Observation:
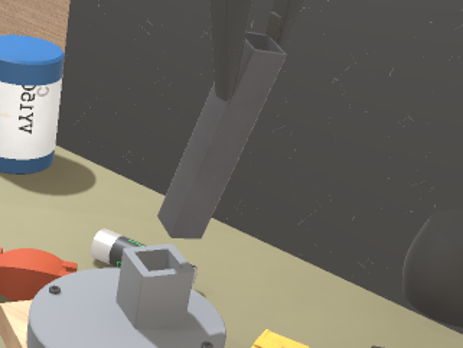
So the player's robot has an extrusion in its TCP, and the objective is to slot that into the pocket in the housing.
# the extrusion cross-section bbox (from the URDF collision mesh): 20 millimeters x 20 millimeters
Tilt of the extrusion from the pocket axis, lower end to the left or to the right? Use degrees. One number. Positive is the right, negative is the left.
-12

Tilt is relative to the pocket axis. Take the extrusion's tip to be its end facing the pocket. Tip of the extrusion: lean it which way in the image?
Right

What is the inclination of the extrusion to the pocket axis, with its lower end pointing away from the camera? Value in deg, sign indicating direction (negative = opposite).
5

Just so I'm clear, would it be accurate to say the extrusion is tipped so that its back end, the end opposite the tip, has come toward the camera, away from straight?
Yes

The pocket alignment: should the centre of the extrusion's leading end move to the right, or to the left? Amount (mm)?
Left, 8.2 mm

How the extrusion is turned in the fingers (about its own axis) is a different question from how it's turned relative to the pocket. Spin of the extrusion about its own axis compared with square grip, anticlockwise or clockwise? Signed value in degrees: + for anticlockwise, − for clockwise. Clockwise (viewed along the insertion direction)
-27

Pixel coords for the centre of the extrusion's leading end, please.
(179, 226)

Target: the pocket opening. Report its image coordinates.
(158, 259)

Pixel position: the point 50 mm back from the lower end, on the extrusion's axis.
(213, 150)

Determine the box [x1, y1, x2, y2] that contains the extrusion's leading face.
[156, 214, 202, 239]

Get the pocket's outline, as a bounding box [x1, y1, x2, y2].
[134, 248, 183, 271]

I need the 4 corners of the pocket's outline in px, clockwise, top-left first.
(134, 252), (167, 248), (183, 267), (148, 271)

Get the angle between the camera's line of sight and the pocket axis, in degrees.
61°

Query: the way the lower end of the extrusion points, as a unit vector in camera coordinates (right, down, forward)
[-0.35, 0.79, 0.50]

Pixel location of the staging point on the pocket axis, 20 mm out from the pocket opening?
(163, 227)

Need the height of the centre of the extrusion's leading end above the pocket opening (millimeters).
19.5 mm

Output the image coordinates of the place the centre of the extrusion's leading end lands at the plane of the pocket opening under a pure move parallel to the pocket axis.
(174, 258)

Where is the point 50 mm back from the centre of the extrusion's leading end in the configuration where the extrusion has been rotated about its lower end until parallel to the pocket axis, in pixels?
(193, 141)
